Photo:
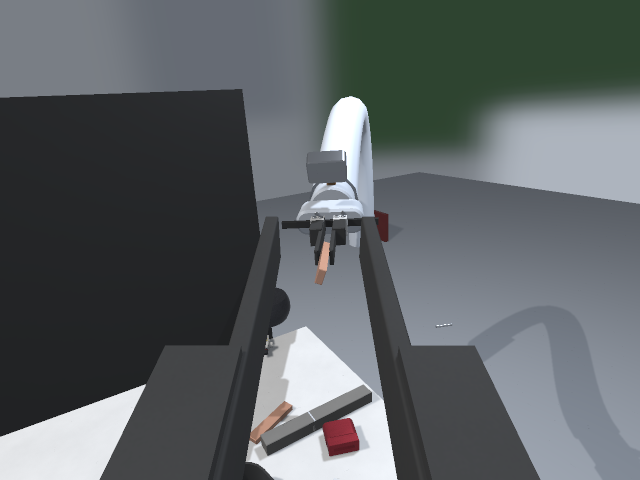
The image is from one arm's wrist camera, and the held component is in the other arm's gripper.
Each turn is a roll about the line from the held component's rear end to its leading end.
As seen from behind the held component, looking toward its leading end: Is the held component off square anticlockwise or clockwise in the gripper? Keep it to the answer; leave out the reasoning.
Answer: Anticlockwise
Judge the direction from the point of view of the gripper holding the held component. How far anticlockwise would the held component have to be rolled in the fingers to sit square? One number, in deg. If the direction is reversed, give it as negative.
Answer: -20
